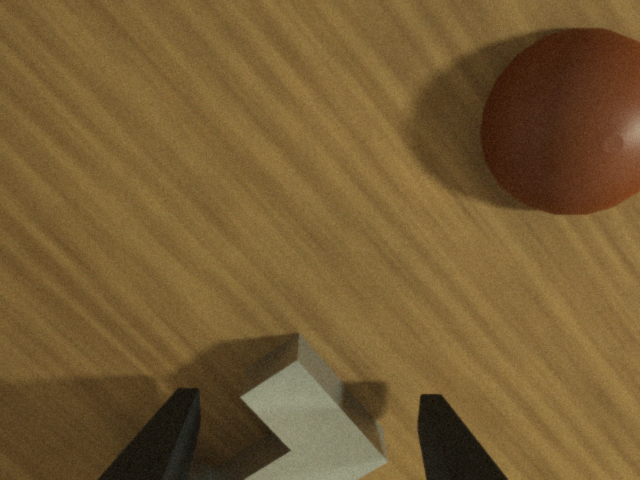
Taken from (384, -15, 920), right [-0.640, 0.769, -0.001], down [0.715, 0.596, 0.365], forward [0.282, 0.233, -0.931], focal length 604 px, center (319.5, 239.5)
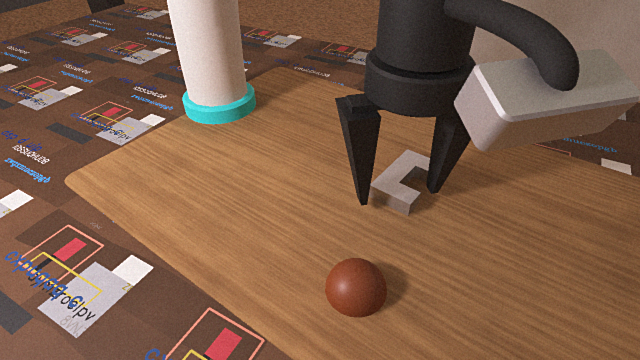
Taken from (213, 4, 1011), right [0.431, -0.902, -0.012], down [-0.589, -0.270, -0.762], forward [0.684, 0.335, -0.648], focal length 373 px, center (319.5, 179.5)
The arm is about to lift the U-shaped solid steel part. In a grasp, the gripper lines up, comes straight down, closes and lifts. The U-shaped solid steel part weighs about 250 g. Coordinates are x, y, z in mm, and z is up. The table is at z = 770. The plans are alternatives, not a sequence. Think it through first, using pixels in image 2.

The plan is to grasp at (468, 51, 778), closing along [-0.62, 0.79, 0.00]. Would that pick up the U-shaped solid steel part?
Open fingertips: (364, 201) and (428, 190)
Their height above the table: 8 mm
Way in: clear.
The fingers overlap it by 6 mm from their tips.
Width at the pads: 35 mm
Once gripped, the pads press on it head-on.
Weight: about 250 g
Center of mass: (404, 178), 28 mm horizontally from the middle of where it's gripped
The pads can hold that.
Answer: Yes.

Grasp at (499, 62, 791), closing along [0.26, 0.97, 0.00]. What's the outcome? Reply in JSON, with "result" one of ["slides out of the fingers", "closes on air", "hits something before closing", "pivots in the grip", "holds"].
Open fingertips: (369, 150) and (425, 175)
Their height above the table: 21 mm
Way in: clear.
Between the pads: nothing. They close 7 mm short of it.
Answer: {"result": "closes on air"}

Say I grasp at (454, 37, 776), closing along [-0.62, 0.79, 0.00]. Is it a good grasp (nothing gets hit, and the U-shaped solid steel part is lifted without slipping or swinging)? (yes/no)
Open fingertips: (374, 217) and (440, 206)
Their height above the table: 6 mm
Way in: clear.
The fingers overlap it by 8 mm from their tips.
They meet a corner or a slope.
That's too steep for friction to hold.
Answer: no

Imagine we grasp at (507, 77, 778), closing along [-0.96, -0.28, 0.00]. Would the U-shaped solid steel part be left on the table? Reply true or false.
Open fingertips: (382, 185) and (384, 147)
Their height above the table: 8 mm
Way in: a finger hits the U-shaped solid steel part at (388, 183).
Answer: true

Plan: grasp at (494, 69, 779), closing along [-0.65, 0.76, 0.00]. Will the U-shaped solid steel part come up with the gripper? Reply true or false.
Open fingertips: (356, 178) and (416, 167)
Their height above the table: 9 mm
Way in: a finger hits the U-shaped solid steel part at (418, 160).
Answer: false
